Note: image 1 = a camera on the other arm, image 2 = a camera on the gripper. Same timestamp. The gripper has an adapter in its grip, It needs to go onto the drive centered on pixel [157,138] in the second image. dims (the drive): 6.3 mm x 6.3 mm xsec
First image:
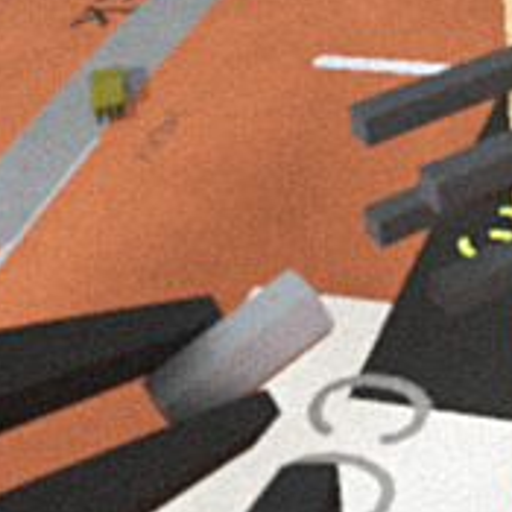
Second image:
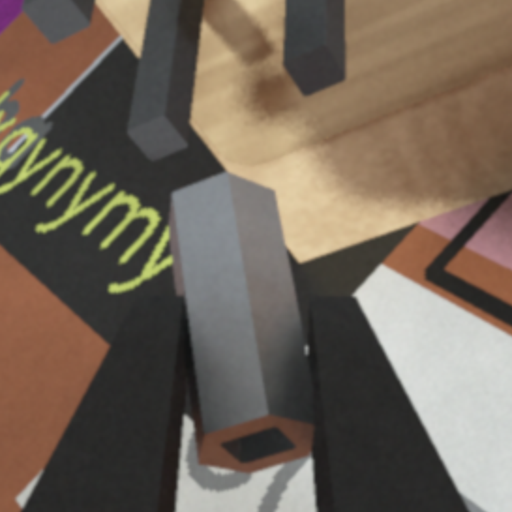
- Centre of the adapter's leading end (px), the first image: [312, 300]
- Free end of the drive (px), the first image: [372, 228]
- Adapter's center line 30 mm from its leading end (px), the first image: [176, 405]
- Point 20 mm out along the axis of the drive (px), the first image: [276, 270]
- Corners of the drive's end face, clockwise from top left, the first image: [362, 206], [378, 222], [382, 249], [366, 233]
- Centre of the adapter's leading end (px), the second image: [220, 208]
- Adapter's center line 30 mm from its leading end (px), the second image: [255, 422]
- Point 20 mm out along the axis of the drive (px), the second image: [142, 244]
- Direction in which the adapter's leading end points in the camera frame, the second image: [-0.14, -0.85, 0.50]
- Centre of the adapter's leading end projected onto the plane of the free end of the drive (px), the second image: [228, 110]
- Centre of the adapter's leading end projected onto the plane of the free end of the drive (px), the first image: [402, 259]
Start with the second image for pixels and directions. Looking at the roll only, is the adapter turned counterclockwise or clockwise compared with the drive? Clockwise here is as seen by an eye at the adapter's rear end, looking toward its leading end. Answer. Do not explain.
Clockwise
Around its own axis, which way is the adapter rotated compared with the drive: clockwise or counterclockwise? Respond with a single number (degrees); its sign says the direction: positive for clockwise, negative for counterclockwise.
7
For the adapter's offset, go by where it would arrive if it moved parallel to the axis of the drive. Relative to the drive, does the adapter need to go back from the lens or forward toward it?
Back from the lens, 6.8 mm.
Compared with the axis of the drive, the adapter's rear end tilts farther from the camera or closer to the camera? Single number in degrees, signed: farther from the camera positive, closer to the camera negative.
5
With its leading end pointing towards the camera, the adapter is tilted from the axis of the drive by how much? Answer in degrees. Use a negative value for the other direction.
5
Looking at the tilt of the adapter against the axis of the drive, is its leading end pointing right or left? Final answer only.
Left
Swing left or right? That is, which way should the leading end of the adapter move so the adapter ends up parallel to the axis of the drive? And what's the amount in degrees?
Right, 11 deg
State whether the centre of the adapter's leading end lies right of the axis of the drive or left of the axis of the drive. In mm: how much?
Right, 9.2 mm
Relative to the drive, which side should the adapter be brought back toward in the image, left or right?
Left
